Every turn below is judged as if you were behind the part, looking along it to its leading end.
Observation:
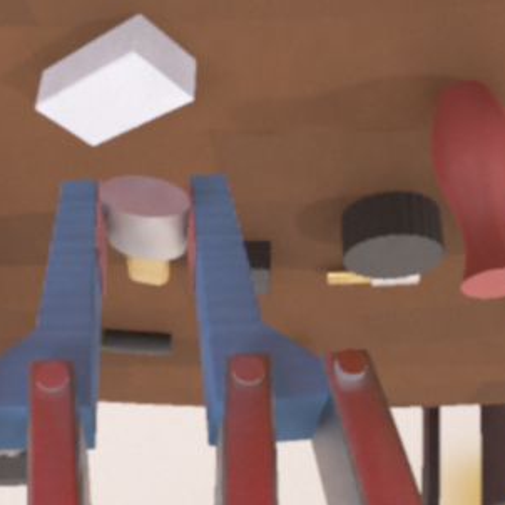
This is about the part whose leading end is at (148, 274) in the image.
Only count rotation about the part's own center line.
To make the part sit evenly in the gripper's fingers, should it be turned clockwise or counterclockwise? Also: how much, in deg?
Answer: 13° counterclockwise
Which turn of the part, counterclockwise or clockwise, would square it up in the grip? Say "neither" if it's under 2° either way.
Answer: Counterclockwise
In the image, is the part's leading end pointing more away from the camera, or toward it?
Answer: Away
